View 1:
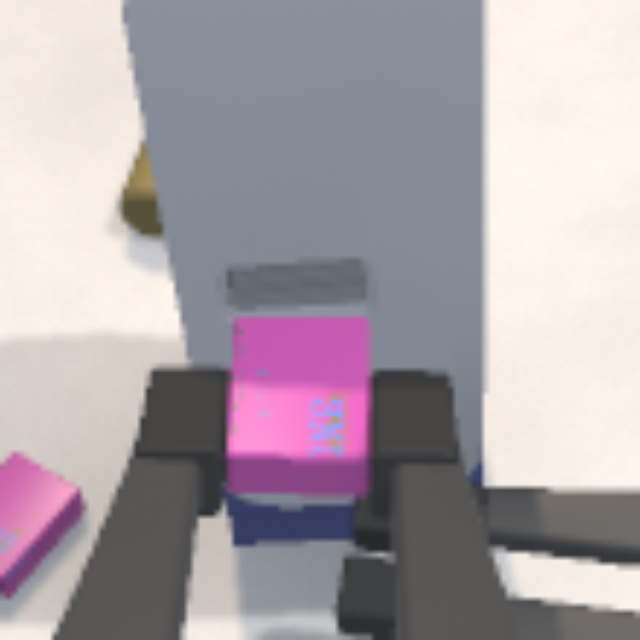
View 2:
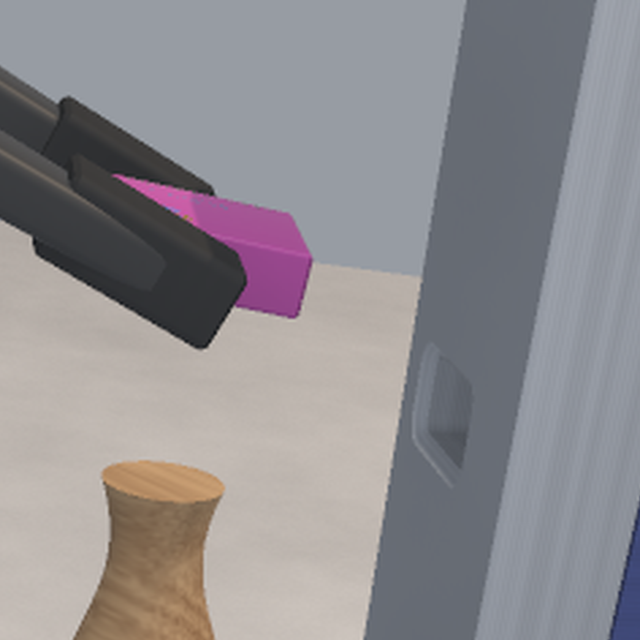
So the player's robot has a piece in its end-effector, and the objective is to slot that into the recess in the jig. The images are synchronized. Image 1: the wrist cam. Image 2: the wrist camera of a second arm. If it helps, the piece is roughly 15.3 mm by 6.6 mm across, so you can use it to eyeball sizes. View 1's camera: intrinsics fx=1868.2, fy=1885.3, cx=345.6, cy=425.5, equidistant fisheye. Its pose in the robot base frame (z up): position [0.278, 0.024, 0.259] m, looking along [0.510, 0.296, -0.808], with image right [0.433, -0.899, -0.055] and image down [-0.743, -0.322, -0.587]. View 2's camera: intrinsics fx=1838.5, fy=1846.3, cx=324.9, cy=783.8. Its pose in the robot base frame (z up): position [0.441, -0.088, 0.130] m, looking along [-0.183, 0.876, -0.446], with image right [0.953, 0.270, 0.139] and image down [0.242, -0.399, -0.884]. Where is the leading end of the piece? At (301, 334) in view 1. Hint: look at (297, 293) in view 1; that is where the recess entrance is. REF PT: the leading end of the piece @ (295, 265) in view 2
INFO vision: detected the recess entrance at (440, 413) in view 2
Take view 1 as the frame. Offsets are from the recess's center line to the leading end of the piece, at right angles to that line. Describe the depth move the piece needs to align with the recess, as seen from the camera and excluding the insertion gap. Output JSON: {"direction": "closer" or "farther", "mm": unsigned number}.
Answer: {"direction": "farther", "mm": 14.2}
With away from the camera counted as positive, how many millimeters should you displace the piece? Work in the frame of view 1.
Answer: 14.2 mm
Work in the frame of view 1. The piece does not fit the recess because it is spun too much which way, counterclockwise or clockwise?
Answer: clockwise
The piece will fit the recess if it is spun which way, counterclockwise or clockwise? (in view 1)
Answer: counterclockwise
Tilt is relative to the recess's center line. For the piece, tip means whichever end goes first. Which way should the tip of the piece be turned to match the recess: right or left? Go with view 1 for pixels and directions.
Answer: Left
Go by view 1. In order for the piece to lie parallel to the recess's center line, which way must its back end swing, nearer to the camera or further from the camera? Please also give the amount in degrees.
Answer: further, 6°
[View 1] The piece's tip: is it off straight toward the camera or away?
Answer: Away, by 6°.
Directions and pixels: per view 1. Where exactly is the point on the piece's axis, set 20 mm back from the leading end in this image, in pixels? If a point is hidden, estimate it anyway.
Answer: (297, 469)
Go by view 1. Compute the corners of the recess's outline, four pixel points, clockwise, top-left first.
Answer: (224, 275), (364, 265), (367, 310), (232, 319)
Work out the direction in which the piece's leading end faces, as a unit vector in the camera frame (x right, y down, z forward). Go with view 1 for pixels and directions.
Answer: [0.01, -0.75, 0.67]
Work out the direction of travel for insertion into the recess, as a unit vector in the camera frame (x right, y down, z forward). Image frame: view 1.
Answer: [-0.04, -0.81, 0.59]
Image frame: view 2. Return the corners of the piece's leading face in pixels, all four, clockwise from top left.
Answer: (293, 218), (313, 258), (299, 316), (279, 272)
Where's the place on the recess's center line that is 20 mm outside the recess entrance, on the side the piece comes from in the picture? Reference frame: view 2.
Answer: (258, 398)
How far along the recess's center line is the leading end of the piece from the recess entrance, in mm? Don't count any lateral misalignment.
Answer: 18.1 mm
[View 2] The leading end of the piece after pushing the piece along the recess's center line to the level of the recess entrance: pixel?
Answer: (466, 282)
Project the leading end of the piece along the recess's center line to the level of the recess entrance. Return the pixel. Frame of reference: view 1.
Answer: (298, 216)
